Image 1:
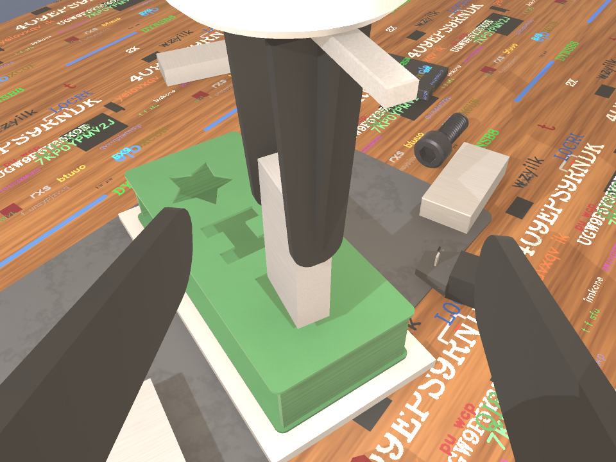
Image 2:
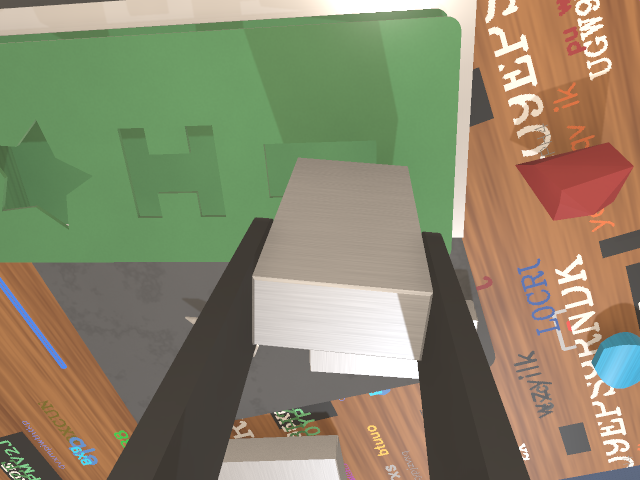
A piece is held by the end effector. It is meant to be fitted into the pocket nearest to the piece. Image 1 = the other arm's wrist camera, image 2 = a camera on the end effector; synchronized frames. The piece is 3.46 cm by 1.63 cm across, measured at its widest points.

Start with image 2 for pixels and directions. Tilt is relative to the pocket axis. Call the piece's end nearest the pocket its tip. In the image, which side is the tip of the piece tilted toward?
Left
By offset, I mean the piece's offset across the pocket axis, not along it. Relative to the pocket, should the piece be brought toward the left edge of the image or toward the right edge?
It should be brought toward the left edge.
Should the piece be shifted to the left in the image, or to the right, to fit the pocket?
It should be shifted to the left.
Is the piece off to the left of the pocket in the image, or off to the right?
It's off to the right.
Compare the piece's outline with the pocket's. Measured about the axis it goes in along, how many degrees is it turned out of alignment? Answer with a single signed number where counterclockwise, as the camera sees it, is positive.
-7 degrees
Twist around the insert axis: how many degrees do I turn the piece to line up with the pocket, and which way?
7°, counterclockwise
